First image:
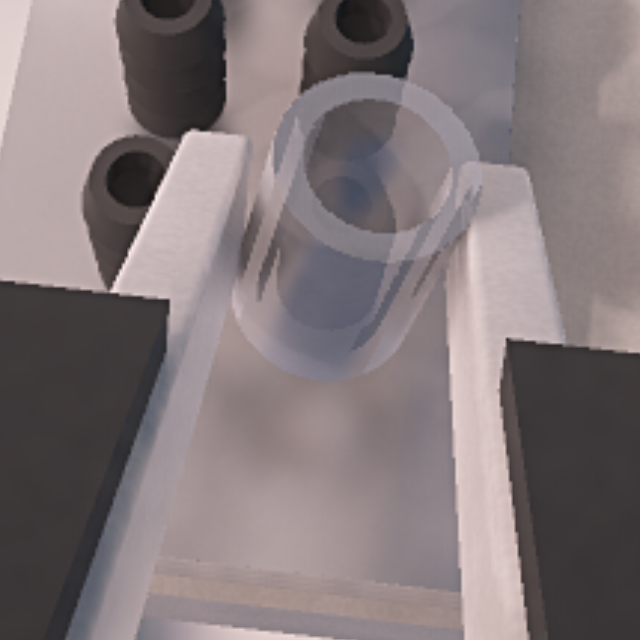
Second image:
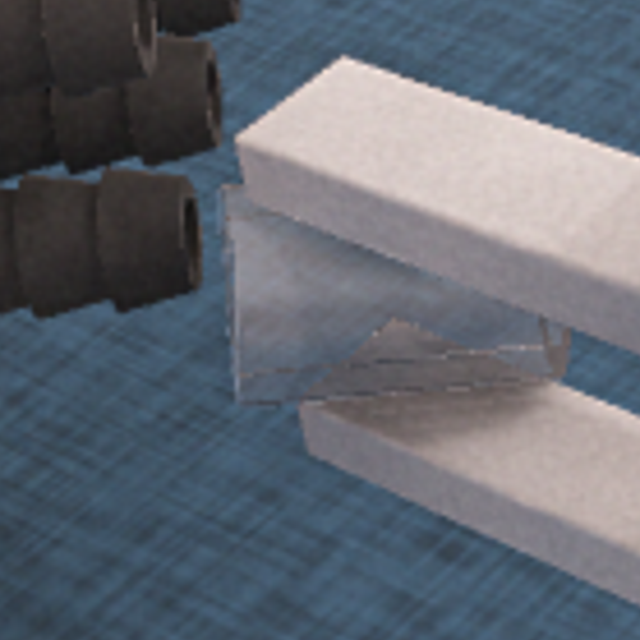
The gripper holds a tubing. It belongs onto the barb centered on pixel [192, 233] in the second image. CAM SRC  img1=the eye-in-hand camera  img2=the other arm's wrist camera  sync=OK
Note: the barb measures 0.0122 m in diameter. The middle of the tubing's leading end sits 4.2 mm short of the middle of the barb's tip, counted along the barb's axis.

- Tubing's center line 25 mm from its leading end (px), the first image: [376, 168]
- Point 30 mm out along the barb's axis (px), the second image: [555, 202]
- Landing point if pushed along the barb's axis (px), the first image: [319, 305]
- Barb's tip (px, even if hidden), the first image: [342, 204]
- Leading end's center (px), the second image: [229, 297]
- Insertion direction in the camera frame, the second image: [-0.99, 0.07, 0.10]
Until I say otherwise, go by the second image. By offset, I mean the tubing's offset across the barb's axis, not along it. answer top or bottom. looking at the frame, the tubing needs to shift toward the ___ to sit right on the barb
top
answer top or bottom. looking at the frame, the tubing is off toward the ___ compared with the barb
bottom
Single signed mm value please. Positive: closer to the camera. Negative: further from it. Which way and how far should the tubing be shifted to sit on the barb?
-9.2
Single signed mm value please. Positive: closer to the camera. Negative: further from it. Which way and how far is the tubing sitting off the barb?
9.2
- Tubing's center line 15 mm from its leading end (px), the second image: [417, 280]
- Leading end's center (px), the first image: [322, 294]
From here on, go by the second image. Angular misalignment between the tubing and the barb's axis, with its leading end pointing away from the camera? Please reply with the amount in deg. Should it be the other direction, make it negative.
-12
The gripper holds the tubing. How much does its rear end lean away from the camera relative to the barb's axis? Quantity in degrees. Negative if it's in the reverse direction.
+12
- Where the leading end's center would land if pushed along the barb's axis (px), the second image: [177, 301]
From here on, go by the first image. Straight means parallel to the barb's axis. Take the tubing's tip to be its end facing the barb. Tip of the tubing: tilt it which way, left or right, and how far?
6° to the right
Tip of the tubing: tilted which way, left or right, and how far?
6° to the left
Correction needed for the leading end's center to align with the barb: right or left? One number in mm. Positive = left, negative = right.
-0.4
